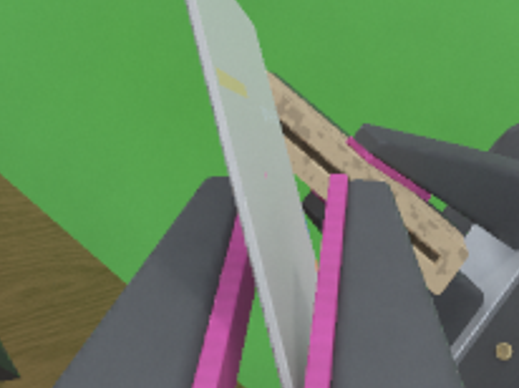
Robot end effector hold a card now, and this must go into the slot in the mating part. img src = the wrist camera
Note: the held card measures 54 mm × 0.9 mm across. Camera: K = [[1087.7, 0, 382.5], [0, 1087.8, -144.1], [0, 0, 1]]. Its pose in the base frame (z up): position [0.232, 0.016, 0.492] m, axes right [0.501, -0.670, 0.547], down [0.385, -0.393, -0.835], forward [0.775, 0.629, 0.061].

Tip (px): (294, 190)
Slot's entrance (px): (339, 177)
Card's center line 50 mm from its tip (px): (274, 206)
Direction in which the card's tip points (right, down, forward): [-0.03, 0.26, 0.97]

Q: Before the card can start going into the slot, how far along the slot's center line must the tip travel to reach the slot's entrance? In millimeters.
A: Unclear when looking along the axis: roughly 55 to 81 mm. A look from the side would help.
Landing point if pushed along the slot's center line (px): (328, 166)

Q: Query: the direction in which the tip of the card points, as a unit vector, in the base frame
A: [0.83, 0.53, -0.17]

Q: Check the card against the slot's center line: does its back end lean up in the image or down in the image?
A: Up

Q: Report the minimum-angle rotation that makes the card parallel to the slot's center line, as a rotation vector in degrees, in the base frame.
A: [2, -3, -2]

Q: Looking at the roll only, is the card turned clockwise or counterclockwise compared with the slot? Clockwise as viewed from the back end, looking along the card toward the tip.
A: Clockwise

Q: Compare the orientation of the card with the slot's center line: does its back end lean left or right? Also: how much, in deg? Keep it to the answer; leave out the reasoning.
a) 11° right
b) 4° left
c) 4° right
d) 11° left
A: c

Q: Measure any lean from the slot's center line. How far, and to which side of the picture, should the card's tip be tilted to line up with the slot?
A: 4° to the right

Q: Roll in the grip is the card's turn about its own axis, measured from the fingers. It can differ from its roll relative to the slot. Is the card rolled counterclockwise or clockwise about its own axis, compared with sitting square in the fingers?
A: Counterclockwise

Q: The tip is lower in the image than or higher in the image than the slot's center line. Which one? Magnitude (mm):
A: Higher, 2.4 mm

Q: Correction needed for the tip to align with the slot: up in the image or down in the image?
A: Down
